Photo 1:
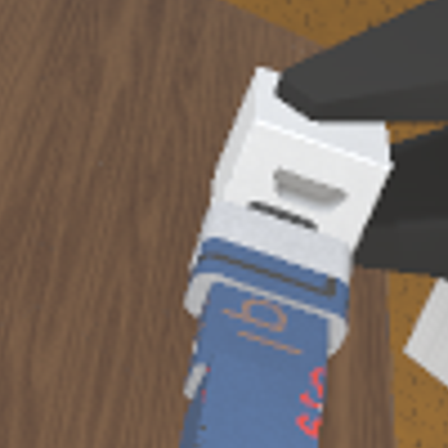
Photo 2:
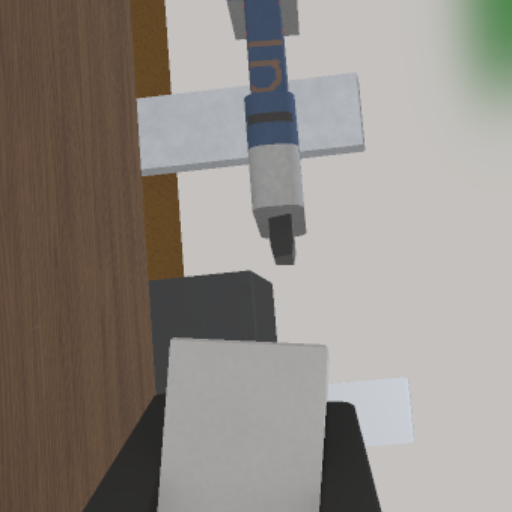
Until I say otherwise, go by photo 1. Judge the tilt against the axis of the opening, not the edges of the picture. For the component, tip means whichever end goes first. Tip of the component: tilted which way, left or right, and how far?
4.0° to the right
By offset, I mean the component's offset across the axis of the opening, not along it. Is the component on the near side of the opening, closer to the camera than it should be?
Yes
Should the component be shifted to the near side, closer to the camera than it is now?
No
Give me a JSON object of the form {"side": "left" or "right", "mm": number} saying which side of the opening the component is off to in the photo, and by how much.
{"side": "left", "mm": 4}
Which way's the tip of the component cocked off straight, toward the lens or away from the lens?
Toward
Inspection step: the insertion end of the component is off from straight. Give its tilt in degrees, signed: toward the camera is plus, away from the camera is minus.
6.8°
